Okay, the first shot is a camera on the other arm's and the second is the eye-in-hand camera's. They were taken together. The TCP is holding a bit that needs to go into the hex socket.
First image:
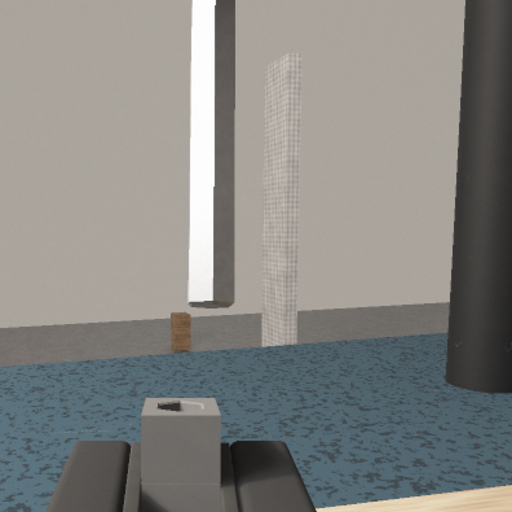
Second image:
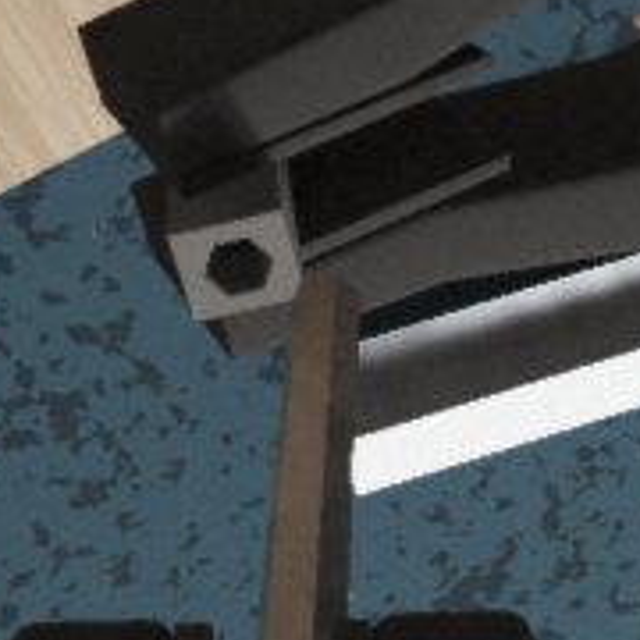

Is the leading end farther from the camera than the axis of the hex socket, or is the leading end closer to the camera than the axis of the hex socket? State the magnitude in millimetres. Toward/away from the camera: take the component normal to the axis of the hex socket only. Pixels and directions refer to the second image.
Closer, 4.0 mm
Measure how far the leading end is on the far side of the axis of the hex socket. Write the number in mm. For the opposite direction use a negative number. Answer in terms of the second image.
-4.0
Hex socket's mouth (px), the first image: (180, 405)
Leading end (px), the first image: (210, 306)
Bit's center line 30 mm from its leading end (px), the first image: (212, 33)
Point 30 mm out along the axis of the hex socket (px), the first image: (180, 148)
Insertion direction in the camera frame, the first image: [0.00, 1.00, 0.03]
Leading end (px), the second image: (326, 297)
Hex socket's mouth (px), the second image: (237, 267)
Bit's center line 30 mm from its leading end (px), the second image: (304, 593)
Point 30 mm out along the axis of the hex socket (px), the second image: (255, 513)
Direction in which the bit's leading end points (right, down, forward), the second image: [0.04, -0.53, 0.85]
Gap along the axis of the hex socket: 11.9 mm
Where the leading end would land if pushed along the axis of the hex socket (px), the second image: (313, 216)
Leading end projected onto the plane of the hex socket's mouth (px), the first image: (210, 420)
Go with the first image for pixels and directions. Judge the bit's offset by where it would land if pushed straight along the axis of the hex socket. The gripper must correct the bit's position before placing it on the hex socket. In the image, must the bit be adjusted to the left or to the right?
To the left
